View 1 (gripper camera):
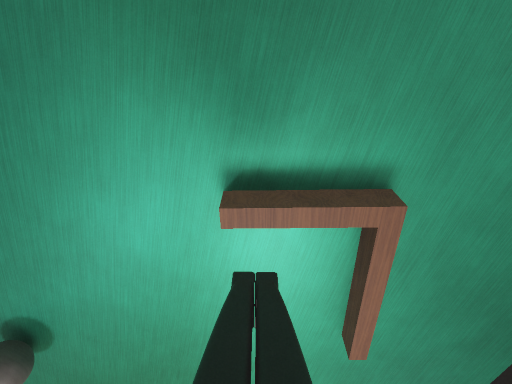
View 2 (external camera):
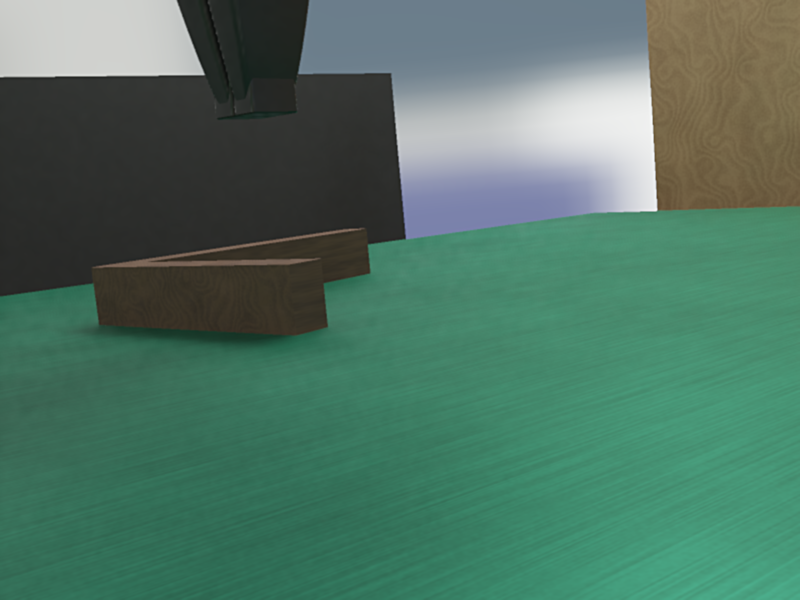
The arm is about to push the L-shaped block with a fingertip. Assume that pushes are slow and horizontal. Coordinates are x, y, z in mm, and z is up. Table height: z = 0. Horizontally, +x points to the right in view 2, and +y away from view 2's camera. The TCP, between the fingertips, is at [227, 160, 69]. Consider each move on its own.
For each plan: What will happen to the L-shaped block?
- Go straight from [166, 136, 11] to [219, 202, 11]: It slides, and turns counterclockwise by about 15° (seen from above).
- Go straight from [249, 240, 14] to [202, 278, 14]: It slides, and turns counterclockwise by about 20° (seen from above).
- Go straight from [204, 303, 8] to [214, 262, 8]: It slides, and turns clockwise by about 10° (seen from above).
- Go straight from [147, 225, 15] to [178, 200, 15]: It slides, and turns counterclockwise by about 20° (seen from above).
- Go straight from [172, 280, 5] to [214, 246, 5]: It slides, and turns clockwise by about 15° (seen from above).
